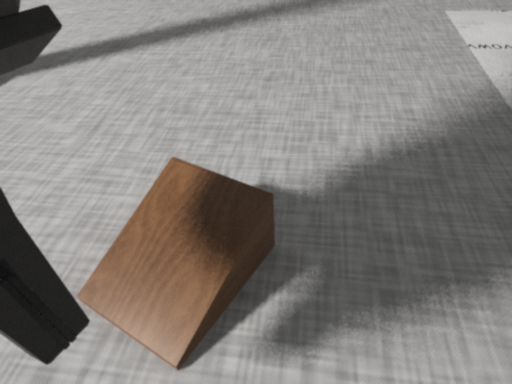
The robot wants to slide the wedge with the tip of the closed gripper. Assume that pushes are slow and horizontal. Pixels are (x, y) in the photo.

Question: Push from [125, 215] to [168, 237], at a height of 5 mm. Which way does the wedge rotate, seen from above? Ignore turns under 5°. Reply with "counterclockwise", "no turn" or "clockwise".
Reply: no turn
